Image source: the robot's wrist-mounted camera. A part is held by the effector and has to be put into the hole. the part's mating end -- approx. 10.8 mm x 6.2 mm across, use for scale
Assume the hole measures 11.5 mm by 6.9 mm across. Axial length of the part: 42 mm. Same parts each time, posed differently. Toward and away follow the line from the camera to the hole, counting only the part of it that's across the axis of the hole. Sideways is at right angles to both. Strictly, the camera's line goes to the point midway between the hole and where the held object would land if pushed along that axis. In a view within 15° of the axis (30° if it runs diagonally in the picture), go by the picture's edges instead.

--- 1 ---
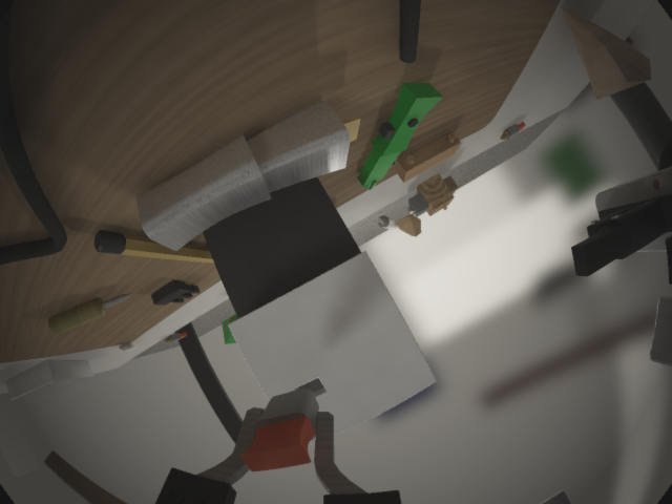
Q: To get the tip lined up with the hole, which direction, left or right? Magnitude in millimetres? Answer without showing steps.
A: 4.0 mm right
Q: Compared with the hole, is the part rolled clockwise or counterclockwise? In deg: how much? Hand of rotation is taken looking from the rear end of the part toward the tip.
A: 8 degrees clockwise
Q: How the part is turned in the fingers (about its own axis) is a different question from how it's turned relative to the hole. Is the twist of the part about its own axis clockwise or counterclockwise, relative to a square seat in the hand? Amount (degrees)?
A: 20 degrees counterclockwise
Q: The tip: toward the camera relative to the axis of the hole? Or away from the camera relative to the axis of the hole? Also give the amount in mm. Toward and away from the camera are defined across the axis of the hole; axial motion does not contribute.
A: 2.7 mm toward
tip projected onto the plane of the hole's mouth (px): (303,381)

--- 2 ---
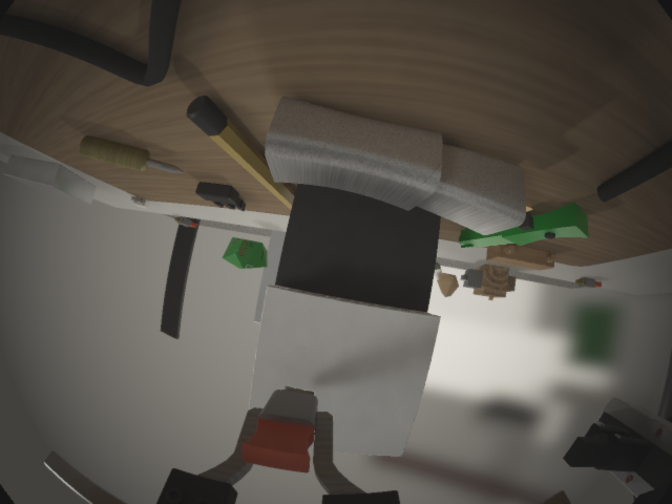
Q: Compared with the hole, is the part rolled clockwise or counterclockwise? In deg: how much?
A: 6 degrees counterclockwise
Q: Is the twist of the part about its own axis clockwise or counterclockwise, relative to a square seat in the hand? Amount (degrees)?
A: 6 degrees clockwise
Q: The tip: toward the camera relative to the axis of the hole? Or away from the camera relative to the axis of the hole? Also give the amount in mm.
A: 4.2 mm toward
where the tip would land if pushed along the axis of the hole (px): (300,387)

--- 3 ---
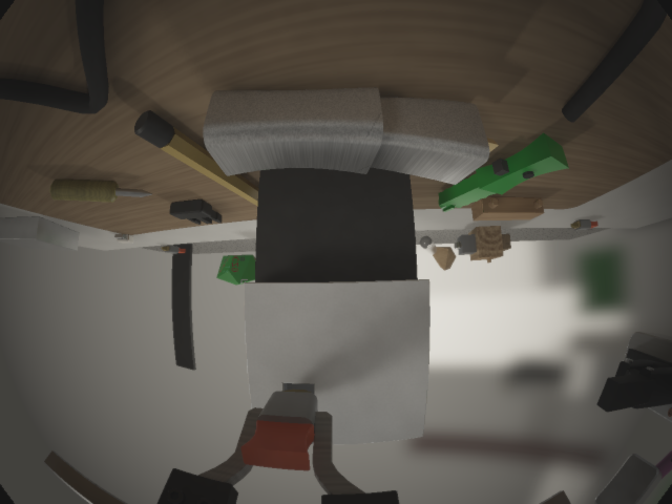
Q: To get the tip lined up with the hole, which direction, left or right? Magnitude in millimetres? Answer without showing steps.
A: 0.0 mm
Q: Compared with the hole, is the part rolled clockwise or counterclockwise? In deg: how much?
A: 0 degrees
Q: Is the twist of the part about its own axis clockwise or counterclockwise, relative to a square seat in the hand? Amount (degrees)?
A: 0 degrees
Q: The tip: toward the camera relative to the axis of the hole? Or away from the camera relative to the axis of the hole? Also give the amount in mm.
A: 0.0 mm
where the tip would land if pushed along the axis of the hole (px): (298,392)

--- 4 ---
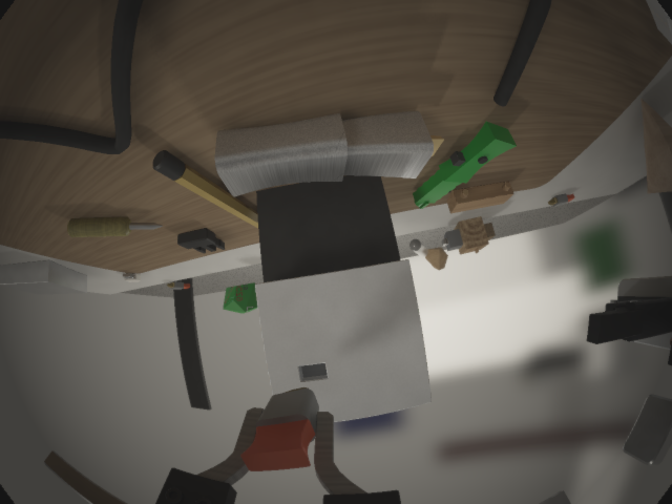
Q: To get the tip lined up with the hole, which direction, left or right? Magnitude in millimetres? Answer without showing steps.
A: 1.8 mm right
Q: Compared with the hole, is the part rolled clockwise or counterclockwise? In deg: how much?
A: 7 degrees counterclockwise
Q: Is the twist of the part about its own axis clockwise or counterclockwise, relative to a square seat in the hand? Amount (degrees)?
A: 16 degrees counterclockwise
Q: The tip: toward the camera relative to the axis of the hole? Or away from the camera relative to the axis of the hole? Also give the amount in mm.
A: 5.2 mm away
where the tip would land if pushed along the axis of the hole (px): (304,380)

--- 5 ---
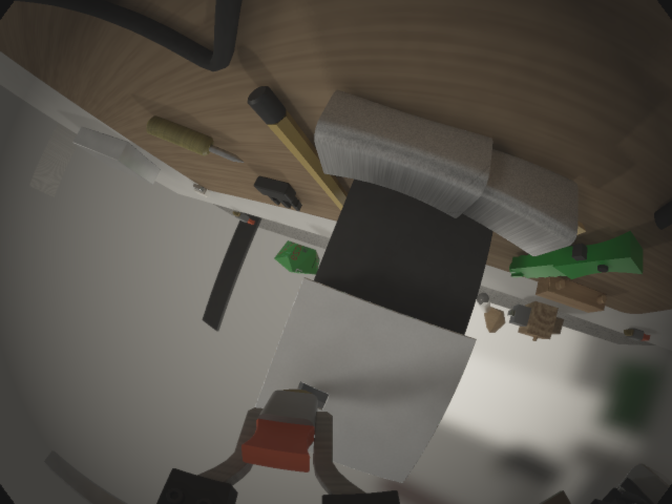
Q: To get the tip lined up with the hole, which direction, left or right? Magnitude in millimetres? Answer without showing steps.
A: 4.4 mm right
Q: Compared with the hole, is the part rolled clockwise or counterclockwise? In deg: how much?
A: 17 degrees counterclockwise
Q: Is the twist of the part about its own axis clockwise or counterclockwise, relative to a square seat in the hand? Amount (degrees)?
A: 5 degrees clockwise
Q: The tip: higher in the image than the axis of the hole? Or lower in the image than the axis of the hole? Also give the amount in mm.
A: 1.8 mm higher
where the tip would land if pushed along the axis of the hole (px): (300,390)

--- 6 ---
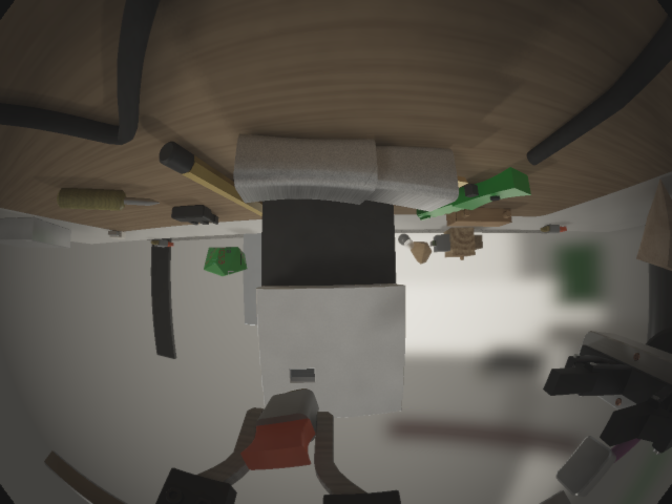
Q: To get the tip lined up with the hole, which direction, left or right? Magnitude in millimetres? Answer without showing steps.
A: 0.9 mm right
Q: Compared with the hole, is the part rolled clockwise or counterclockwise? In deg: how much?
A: 15 degrees counterclockwise
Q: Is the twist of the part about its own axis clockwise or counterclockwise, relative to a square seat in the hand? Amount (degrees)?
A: 15 degrees counterclockwise
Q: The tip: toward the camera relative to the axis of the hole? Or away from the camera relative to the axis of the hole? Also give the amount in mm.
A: 3.5 mm toward
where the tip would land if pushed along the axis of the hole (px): (301,368)
